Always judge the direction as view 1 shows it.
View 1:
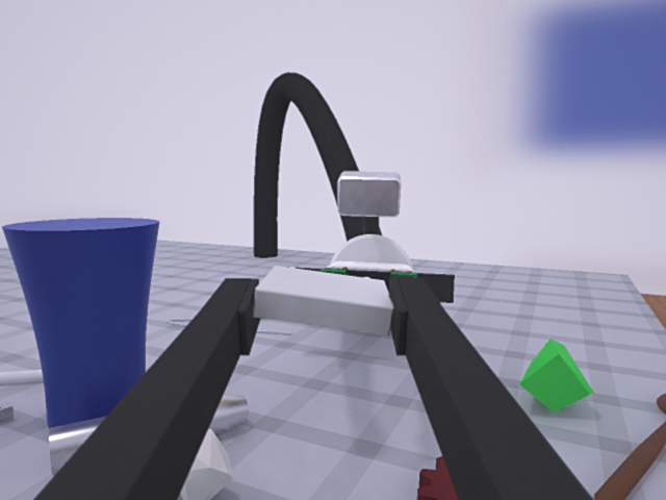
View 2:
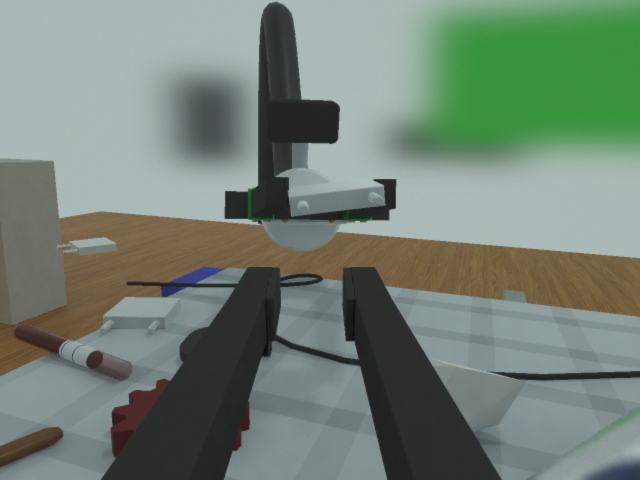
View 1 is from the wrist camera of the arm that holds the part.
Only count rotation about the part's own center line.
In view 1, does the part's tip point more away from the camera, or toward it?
away
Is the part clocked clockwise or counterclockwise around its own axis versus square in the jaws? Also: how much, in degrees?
clockwise, 8 degrees
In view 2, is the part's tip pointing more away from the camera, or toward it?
toward
